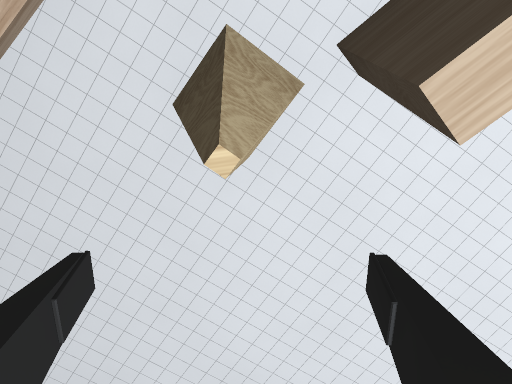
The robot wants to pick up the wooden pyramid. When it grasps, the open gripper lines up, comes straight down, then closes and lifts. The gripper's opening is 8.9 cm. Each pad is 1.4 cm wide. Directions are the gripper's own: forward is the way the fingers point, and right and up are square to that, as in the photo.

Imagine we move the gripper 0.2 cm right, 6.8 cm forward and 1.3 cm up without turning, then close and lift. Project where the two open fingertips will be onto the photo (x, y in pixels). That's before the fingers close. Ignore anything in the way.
(143, 164) and (341, 165)

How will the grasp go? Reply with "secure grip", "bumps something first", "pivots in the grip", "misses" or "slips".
slips

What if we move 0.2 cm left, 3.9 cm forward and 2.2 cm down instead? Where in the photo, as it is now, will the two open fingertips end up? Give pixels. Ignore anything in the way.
(125, 267) and (337, 268)
